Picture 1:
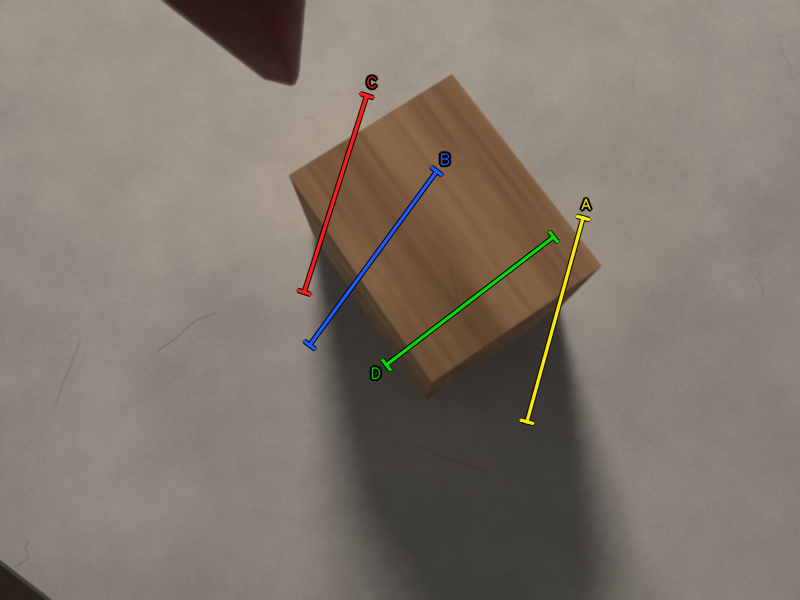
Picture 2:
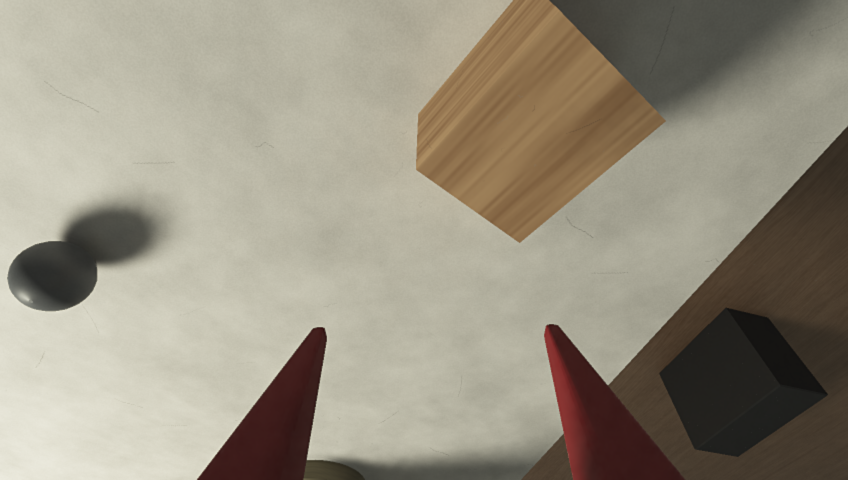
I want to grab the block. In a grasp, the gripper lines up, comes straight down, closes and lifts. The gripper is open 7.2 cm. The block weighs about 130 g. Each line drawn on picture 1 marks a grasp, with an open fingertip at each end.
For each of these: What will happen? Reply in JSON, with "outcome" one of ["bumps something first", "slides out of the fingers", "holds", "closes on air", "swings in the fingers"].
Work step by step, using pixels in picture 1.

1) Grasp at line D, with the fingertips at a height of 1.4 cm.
Open fingertips: (386, 364) and (553, 236)
Way in: clear.
The fingers overlap it by 4.0 cm from their tips.
Width at the pads: 5.8 cm
Once gripped, the pads press on it head-on.
Weight: about 130 g
Center of mass: (438, 248), 1.8 cm horizontally from the middle of where it's gripped
The pads can hold that.
Answer: {"outcome": "holds"}
